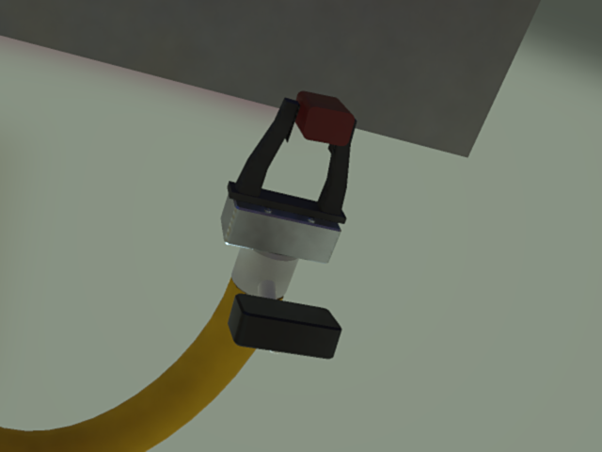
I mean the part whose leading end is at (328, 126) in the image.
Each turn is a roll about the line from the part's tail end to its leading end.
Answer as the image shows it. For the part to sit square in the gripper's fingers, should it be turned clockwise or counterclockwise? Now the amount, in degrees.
clockwise, 5 degrees

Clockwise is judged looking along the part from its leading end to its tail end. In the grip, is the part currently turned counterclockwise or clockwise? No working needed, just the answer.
counterclockwise

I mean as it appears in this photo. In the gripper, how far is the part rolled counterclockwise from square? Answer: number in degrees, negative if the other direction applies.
5
